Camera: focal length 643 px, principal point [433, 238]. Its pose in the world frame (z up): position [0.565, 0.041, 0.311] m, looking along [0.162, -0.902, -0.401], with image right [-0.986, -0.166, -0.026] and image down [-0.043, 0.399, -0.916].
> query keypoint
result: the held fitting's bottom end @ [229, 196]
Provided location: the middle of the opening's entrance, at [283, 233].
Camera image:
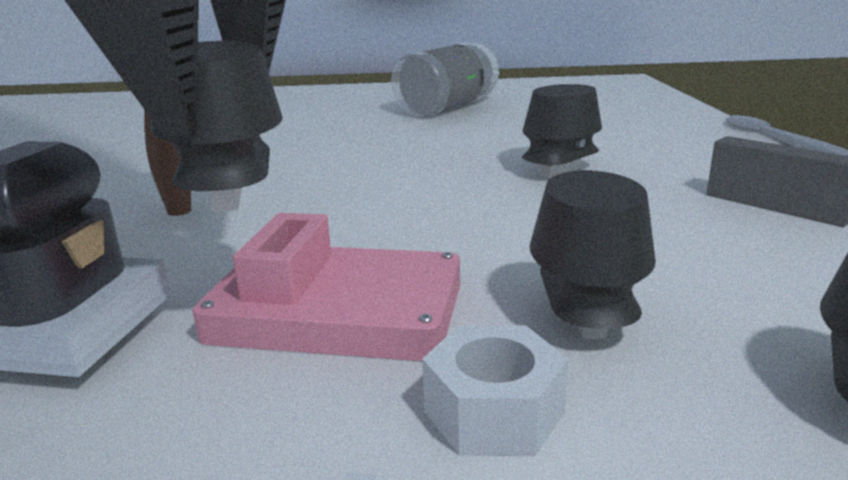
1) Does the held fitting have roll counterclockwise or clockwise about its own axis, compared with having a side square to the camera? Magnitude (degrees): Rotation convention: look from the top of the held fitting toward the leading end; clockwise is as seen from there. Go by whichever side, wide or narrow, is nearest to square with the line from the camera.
clockwise, 7 deg
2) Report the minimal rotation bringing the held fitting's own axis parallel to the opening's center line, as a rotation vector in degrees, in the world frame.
[1, 2, 0]
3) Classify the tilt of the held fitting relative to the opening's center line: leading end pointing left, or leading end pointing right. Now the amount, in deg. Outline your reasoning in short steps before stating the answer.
Leading end at [229, 196]
50 mm back along its center line: [210, 63]
If it were straight, that would be at [207, 62]
The difference has a component of 3.0 px right
At about 2.99 px/mm, that's 3.0 / 2.99 = 1.0 mm
Its top leans asin(1.0 / 50) = 1° that way, so its leading end points left
So: left, 1 deg
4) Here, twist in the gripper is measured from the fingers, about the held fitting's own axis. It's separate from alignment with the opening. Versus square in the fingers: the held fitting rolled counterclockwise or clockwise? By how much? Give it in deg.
counterclockwise, 20 deg
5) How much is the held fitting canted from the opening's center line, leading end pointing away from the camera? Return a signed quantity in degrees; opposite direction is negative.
2
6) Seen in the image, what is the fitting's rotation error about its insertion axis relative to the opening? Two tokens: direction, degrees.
anticlockwise 21
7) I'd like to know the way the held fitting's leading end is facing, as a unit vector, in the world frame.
[0.03, -0.02, -1.00]
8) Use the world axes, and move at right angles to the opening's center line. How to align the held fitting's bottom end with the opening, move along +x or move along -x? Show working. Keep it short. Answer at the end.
Move right ≈ 18.1 mm, along [-0.89, -0.45, 0.00]
Move farther from the camera ≈ -1.4 mm, along [0.45, -0.89, 0.00]
x: 18.1 × -0.89 + -1.4 × 0.45 = -16.7 mm
So: -x
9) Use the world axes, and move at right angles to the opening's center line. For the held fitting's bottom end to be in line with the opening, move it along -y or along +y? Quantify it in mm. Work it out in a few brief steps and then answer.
Move right ≈ 18.1 mm, along [-0.89, -0.45, 0.00]
Move farther from the camera ≈ -1.4 mm, along [0.45, -0.89, 0.00]
y: 18.1 × -0.45 + -1.4 × -0.89 = -6.9 mm
So: -y, 6.9 mm
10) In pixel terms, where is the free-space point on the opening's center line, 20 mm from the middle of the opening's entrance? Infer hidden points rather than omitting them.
[277, 186]
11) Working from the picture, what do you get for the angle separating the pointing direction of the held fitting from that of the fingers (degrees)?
0 deg
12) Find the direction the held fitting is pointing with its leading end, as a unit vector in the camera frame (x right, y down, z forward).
[0.00, 0.90, 0.43]
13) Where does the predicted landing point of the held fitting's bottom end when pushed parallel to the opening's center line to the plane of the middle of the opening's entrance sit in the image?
[236, 239]
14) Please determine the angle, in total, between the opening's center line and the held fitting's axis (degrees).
2 deg
